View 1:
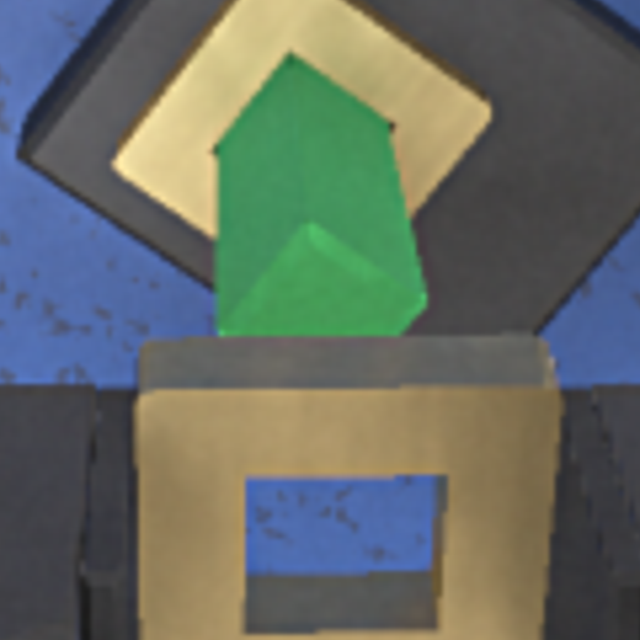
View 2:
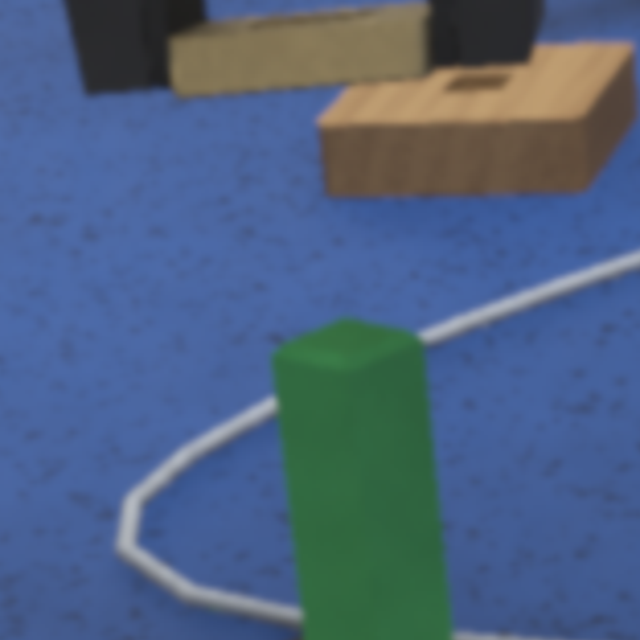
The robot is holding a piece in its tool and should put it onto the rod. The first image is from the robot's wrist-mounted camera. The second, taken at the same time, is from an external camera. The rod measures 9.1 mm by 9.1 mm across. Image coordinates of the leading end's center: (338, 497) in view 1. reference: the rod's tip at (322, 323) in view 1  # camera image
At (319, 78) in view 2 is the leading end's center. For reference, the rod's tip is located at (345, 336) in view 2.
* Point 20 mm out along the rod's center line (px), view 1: (339, 478)
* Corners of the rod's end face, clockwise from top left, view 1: (311, 244), (407, 311), (334, 399), (238, 334)
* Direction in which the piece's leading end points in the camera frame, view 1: [-0.02, -0.48, 0.88]
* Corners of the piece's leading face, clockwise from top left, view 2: (171, 101), (217, 77), (459, 56), (429, 79)
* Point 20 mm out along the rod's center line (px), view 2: (319, 99)
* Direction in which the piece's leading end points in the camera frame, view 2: [0.10, 0.96, 0.27]
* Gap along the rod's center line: 0.0216 m
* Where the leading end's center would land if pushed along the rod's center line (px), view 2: (347, 335)
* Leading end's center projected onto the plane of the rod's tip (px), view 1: (320, 326)
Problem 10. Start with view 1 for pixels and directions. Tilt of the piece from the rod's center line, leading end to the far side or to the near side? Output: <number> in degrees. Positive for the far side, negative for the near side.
-10.5
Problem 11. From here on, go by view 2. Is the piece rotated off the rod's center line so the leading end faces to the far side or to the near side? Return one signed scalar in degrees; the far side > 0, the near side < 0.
-10.5
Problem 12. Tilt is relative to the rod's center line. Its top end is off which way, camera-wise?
Away from the camera.
